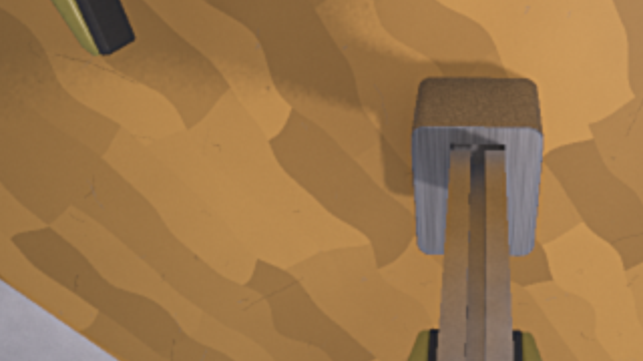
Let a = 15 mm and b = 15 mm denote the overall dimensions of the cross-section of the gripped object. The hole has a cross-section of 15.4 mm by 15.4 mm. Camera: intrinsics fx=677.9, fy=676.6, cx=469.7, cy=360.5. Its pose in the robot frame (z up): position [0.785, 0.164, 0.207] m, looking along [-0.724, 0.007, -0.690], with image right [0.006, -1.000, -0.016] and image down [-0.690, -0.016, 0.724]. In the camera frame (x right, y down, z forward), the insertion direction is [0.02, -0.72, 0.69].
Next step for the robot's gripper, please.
It's lined up and straight, so guide it straight in.

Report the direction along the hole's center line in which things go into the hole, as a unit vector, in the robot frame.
[0.00, 0.00, -1.00]

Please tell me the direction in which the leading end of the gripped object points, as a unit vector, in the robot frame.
[0.00, 0.00, -1.00]

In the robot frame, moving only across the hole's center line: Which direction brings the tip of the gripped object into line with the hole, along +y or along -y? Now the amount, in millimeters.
0.0 mm

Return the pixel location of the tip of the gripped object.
(477, 174)

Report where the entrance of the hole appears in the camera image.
(477, 168)

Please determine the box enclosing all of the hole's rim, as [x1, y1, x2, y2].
[450, 143, 505, 192]

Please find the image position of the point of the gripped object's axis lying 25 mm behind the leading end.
(476, 225)

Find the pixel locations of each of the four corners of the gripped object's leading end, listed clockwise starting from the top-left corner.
(450, 150), (504, 150), (502, 197), (451, 196)

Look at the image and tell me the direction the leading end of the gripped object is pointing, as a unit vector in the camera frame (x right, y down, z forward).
[0.01, -0.72, 0.69]

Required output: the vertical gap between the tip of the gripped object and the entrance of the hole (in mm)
3.4

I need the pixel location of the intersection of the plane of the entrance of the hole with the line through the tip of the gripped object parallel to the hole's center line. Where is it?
(477, 168)
